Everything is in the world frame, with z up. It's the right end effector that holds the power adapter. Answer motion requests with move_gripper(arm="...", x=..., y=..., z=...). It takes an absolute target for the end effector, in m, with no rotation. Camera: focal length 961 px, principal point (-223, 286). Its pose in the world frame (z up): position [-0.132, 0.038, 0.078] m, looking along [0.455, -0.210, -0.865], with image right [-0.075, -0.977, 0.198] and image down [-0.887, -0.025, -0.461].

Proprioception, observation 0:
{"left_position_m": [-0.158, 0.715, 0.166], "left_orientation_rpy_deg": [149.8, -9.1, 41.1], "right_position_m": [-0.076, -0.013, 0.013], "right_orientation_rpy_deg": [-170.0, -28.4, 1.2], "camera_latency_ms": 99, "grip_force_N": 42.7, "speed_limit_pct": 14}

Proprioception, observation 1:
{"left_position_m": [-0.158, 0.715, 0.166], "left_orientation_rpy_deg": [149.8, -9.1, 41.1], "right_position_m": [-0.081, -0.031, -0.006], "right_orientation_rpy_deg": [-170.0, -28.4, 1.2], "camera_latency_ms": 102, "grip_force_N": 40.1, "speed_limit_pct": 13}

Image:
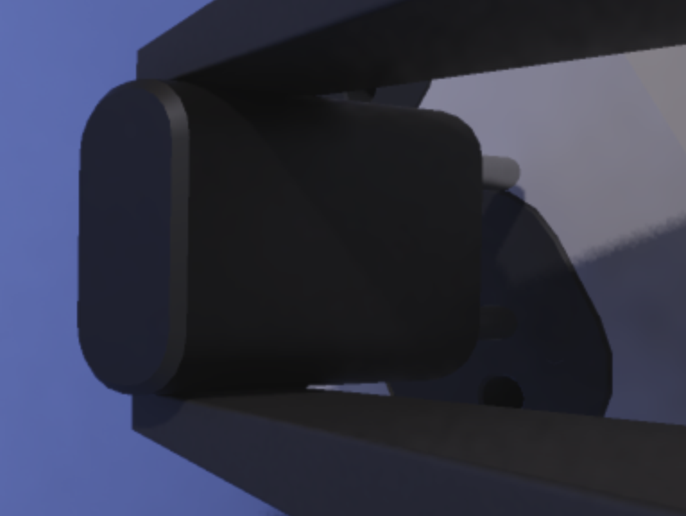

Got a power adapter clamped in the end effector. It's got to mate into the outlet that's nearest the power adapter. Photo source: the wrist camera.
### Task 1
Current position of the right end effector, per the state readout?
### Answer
[-0.081, -0.031, -0.006]
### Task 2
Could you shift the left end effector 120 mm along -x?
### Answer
move_gripper(arm="left", x=-0.278, y=0.715, z=0.166)
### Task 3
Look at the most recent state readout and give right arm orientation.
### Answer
[-170.0, -28.4, 1.2]
